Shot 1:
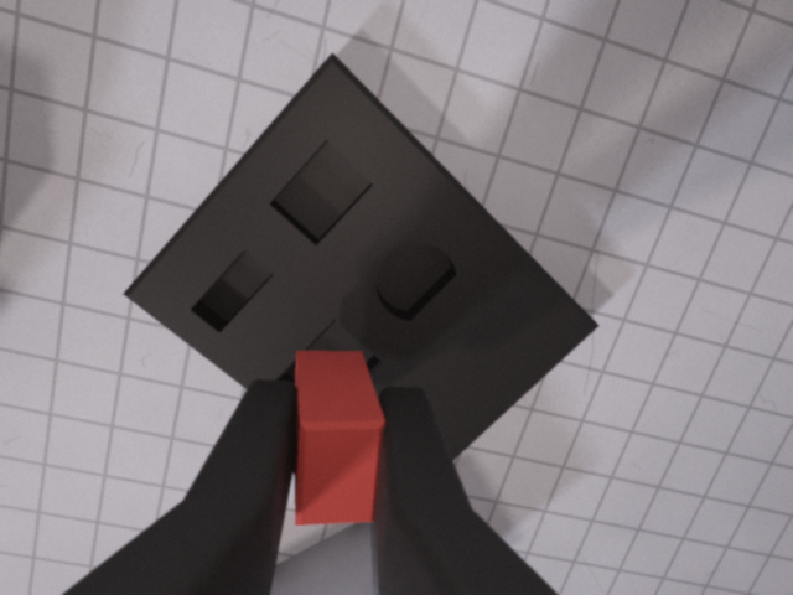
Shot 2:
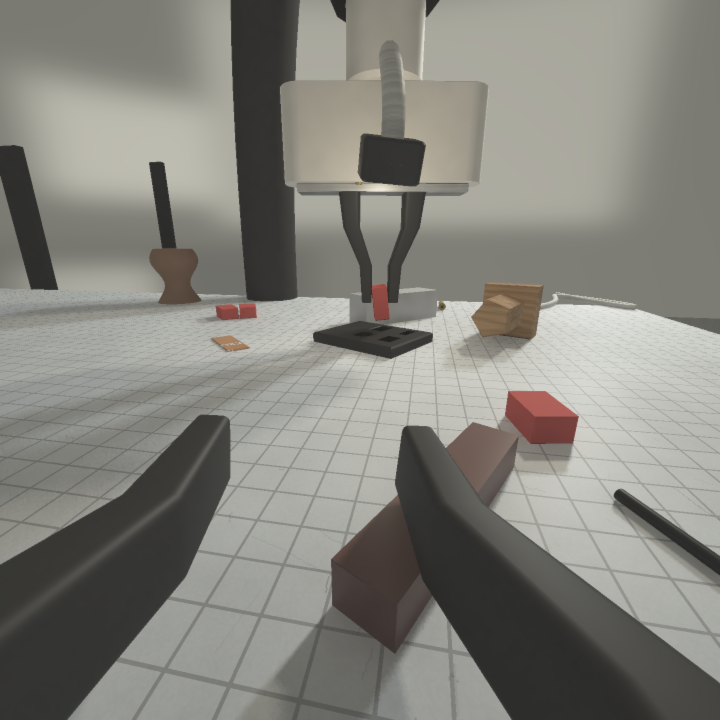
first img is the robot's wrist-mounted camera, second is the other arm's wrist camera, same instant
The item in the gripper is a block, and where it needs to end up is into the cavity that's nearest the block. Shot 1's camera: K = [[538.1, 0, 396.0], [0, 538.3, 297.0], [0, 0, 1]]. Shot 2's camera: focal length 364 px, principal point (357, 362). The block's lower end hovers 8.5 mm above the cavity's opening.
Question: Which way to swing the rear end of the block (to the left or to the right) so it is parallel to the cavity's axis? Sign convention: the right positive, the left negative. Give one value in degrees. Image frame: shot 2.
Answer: 7

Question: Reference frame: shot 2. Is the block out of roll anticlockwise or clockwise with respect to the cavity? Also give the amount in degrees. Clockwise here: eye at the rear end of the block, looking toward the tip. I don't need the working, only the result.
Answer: Anticlockwise, 39°

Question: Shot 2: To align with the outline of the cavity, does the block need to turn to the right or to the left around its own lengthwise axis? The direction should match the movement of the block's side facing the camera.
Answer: Left

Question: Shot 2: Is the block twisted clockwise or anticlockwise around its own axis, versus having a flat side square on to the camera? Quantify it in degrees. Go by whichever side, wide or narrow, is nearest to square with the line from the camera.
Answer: Anticlockwise, 2°

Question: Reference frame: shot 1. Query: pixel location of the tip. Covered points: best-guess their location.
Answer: (326, 391)

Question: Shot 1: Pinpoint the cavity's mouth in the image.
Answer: (328, 372)

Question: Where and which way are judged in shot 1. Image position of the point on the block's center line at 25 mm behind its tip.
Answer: (338, 469)

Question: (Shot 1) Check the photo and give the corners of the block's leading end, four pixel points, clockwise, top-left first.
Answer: (300, 353), (356, 353), (350, 426), (297, 427)

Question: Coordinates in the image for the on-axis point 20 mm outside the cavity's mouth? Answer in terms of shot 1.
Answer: (323, 421)

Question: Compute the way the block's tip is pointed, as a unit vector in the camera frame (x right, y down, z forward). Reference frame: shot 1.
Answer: [-0.19, -0.29, 0.94]

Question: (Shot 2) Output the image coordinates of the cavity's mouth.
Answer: (381, 328)

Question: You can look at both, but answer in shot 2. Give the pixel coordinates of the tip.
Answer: (381, 318)

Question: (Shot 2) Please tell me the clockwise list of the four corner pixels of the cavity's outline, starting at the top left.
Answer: (369, 329), (381, 325), (393, 327), (381, 331)

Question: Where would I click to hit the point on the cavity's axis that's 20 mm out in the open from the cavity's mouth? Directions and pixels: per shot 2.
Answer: (382, 304)

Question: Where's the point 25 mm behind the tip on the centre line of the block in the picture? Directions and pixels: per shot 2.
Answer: (378, 287)

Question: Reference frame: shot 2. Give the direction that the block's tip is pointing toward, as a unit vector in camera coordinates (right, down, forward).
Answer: [0.12, 0.94, 0.31]

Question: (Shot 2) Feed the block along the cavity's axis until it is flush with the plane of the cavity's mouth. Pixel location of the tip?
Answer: (381, 328)

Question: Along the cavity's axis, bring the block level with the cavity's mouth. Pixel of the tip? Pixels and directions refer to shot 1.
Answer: (328, 372)

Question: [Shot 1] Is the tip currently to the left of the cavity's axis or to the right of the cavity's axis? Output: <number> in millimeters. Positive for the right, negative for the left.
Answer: 0.0
